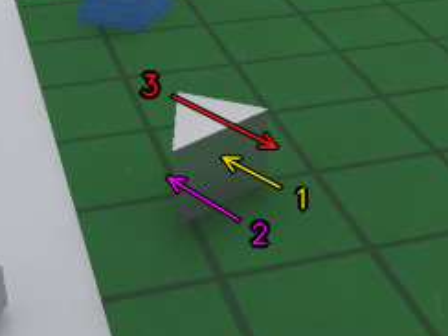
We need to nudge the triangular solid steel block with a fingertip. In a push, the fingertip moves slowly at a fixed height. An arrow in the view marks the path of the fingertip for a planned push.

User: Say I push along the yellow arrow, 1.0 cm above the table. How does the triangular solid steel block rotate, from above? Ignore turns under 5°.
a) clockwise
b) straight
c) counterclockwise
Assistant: c
